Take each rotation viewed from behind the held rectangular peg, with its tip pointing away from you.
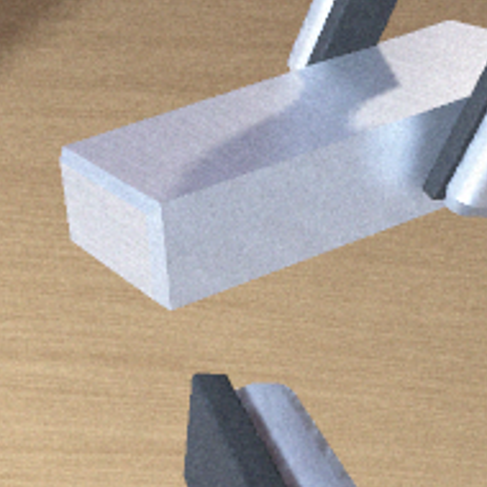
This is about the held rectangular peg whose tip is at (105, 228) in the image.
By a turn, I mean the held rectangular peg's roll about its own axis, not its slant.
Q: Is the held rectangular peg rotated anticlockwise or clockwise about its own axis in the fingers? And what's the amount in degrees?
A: 12° clockwise
